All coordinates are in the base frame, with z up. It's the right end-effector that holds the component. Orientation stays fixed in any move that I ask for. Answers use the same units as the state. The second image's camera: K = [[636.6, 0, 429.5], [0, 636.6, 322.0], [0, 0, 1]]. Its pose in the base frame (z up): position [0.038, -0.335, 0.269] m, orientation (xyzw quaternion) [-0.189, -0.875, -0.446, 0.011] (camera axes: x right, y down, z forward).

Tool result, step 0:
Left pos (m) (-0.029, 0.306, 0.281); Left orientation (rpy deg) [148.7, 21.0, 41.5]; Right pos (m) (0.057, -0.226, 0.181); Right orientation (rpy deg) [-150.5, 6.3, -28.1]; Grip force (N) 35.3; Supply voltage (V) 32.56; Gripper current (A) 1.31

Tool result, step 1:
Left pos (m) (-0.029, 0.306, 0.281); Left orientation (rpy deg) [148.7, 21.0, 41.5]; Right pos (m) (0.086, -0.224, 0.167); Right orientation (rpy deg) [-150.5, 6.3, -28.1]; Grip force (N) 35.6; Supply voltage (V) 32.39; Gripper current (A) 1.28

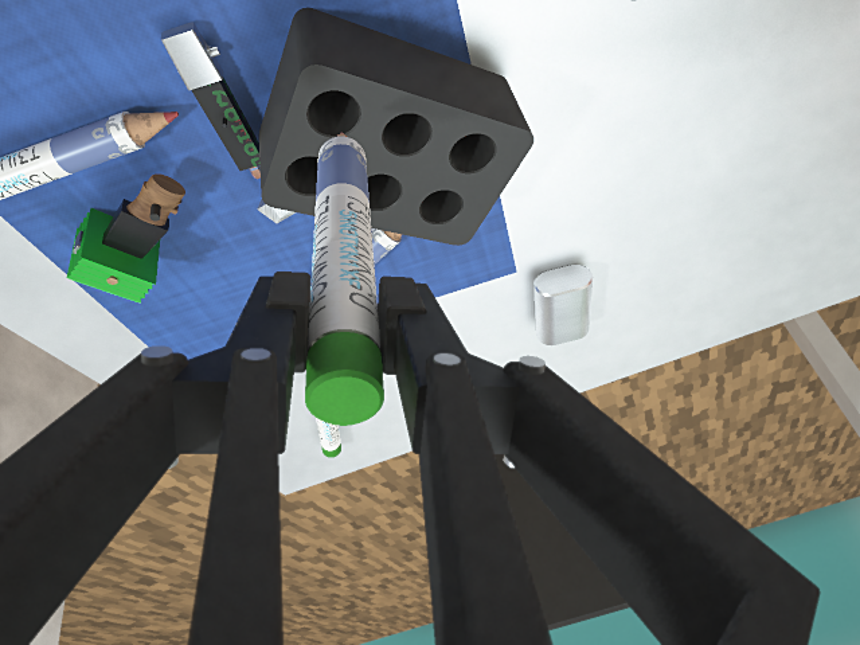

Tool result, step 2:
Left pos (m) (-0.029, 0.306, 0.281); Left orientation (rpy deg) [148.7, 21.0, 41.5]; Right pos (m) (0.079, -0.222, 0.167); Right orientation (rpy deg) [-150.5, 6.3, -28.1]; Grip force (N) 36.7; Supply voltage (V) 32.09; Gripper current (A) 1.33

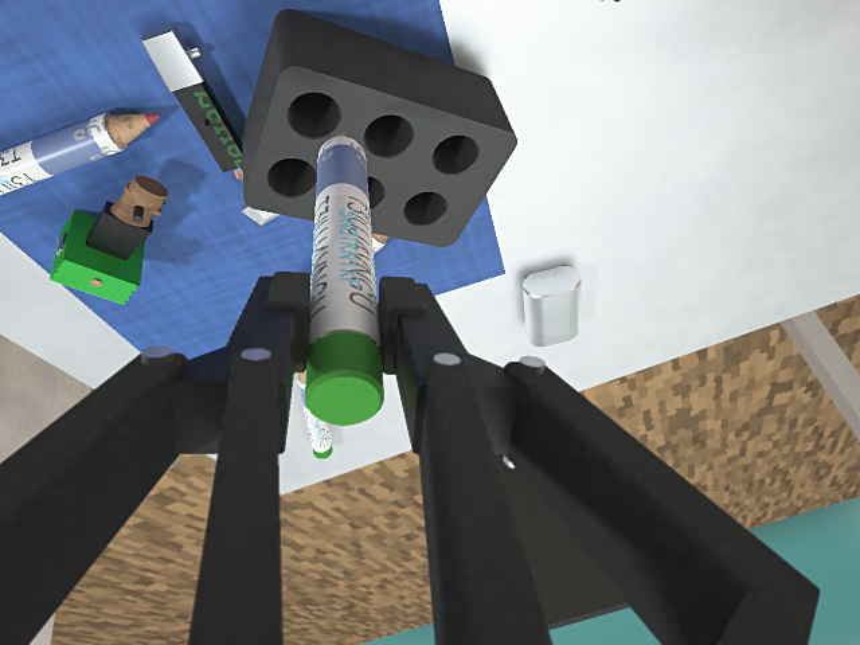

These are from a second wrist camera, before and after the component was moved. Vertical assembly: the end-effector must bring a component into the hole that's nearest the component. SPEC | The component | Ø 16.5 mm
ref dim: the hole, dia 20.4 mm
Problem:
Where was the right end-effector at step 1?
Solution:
(0.086, -0.224, 0.167)

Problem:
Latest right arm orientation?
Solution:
[-150.5, 6.3, -28.1]

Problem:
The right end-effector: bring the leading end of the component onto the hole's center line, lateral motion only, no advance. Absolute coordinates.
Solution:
(0.089, -0.221, 0.167)

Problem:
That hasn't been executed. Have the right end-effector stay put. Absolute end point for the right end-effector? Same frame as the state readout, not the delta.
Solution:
(0.079, -0.222, 0.167)
